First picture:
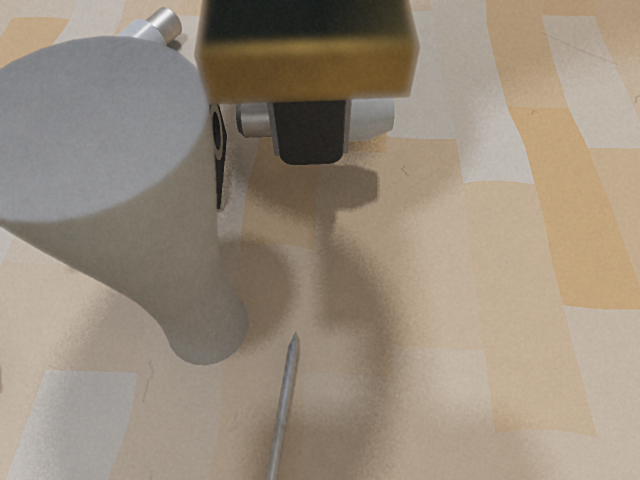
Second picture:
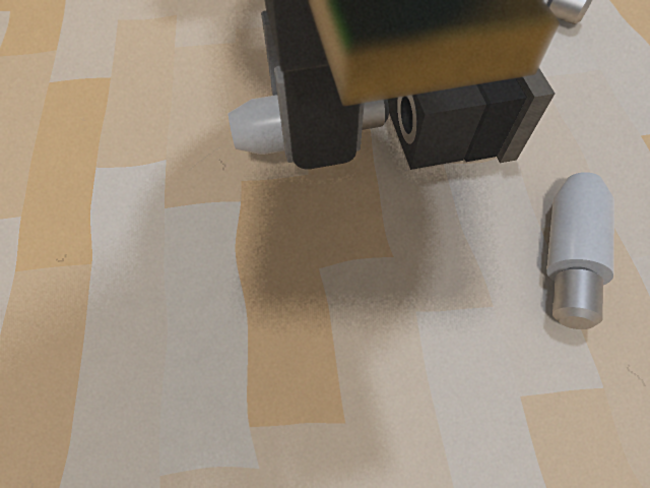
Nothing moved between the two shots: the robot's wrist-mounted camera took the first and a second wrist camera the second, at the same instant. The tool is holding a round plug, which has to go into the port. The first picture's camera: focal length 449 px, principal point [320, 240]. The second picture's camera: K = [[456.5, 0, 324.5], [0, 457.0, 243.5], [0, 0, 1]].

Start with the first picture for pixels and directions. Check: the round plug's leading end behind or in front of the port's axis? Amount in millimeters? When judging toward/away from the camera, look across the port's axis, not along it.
in front, 3.6 mm
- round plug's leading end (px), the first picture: [238, 118]
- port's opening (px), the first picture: [216, 131]
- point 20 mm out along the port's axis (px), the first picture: [283, 128]
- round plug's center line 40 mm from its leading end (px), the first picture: [375, 113]
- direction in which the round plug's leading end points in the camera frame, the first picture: [-1.00, 0.04, -0.01]
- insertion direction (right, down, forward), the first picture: [-1.00, 0.04, -0.01]
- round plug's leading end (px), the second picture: [384, 106]
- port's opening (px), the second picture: [406, 115]
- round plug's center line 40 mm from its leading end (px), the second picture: [248, 128]
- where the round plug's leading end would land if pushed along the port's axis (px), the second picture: [409, 102]
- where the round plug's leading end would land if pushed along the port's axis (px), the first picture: [213, 119]

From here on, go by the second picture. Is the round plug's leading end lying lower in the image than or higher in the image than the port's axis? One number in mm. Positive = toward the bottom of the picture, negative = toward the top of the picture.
-3.5

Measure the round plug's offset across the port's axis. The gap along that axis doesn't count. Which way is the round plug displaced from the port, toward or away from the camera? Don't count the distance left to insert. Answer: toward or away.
toward

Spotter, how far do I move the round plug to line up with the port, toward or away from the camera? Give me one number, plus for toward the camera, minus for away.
-3.4 mm

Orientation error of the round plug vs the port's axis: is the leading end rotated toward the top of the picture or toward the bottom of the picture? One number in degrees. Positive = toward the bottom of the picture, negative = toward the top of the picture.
0
